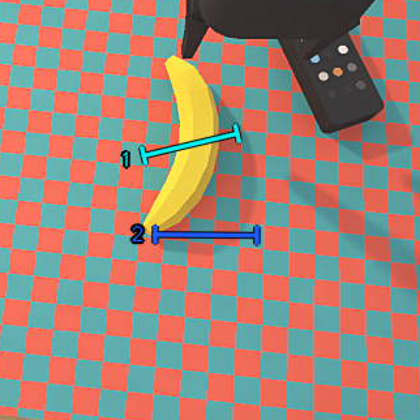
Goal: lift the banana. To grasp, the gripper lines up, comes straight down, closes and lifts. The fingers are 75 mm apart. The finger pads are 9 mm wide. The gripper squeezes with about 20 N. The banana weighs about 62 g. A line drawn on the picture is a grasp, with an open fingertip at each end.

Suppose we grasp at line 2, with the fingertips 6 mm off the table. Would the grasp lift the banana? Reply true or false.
false
